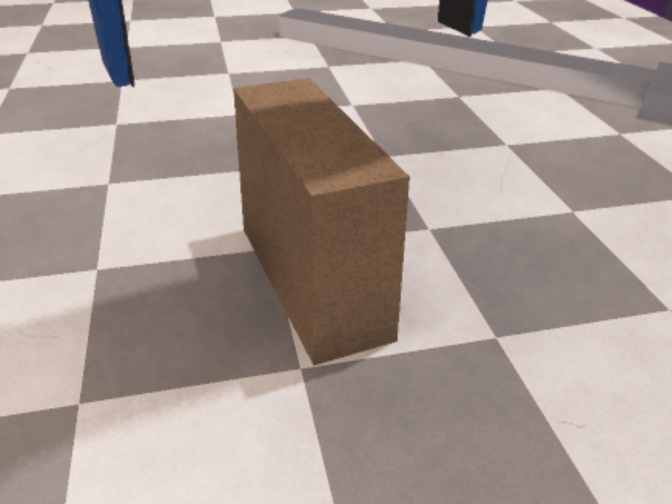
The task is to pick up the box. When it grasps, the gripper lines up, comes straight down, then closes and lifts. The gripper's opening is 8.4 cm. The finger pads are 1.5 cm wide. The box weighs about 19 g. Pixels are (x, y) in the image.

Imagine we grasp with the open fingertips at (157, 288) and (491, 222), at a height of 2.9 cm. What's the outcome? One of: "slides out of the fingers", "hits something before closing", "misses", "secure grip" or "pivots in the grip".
secure grip
